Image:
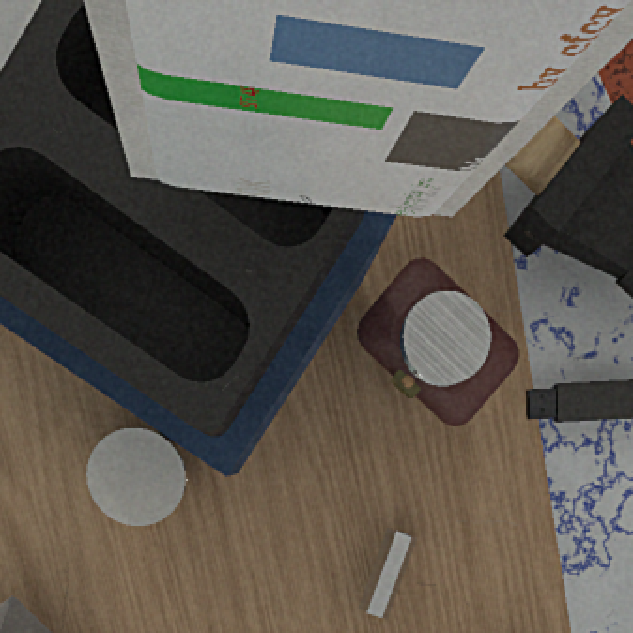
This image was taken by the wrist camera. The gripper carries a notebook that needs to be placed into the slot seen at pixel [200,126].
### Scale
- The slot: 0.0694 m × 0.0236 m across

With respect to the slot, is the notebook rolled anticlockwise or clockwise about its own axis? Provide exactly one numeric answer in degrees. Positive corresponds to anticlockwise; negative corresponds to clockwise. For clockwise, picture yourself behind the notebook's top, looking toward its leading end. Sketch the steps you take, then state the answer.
Across its leading end, its midline runs from [132, 120] to [461, 165]
Matched to the slot, that would run from [158, 30] to [433, 248]
So it's rolled about 30° anticlockwise
So: +30
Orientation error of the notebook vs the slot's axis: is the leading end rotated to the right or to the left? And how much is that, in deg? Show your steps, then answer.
Leading end at [301, 143]
50 mm back along its center line: [330, 47]
If it were straight, that would be at [313, 44]
The difference has a component of 17.3 px to the right
At about 6.26 px/mm, that's 17.3 / 6.26 = 2.8 mm
Its top leans asin(2.8 / 50) = 3° that way, so its leading end points to the left
So: left, 3 degrees
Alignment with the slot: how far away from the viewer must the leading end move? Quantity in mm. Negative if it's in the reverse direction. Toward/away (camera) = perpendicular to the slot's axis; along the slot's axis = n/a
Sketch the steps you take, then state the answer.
Leading end at [301, 143], slot at [200, 126]
Gap along the axis ≈ 27.9 mm
Pushed straight in, it lands at [297, 181]
Its miss has a component of 54.3 px toward the viewer
Scale that way ≈ 4.67 px/mm
Offset = 54.3 / 4.67 = 11.6 mm
So: +11.6
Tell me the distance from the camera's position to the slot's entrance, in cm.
26.5 cm
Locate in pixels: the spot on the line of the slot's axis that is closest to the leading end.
[191, 81]
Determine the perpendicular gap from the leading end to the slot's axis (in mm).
24.8 mm
